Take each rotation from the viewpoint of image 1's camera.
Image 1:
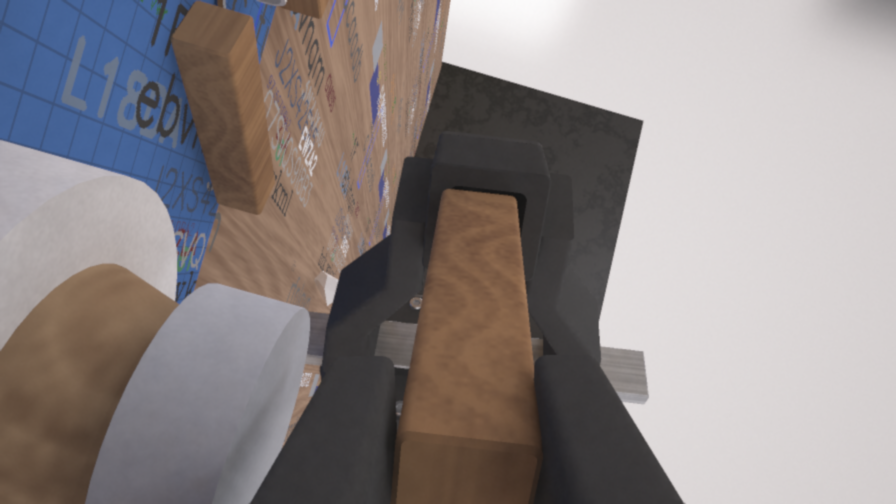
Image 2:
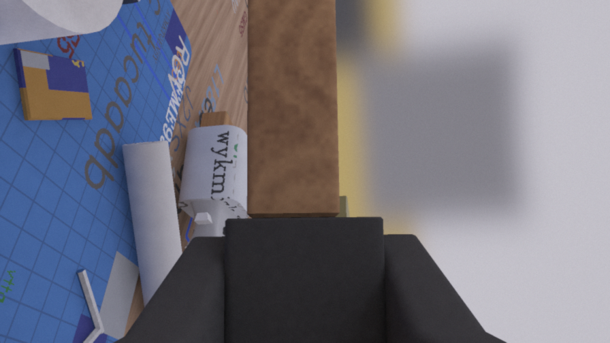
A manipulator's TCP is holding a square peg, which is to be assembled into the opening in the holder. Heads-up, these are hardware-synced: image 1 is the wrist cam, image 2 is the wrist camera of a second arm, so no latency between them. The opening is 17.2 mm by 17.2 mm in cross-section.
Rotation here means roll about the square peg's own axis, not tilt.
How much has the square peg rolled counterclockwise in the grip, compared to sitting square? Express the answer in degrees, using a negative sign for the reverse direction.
-7

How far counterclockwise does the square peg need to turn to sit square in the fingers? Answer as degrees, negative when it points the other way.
7
